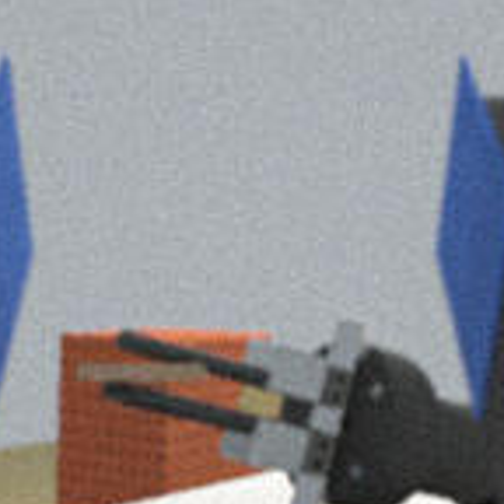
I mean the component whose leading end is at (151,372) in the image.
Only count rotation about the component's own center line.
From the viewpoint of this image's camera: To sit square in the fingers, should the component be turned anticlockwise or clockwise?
Clockwise
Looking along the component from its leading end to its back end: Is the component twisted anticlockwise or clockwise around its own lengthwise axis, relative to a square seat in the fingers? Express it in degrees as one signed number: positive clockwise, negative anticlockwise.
-16
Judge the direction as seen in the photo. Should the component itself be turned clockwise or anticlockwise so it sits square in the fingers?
Clockwise
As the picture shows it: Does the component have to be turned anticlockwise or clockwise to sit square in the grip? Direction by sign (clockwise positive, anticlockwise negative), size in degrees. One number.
16
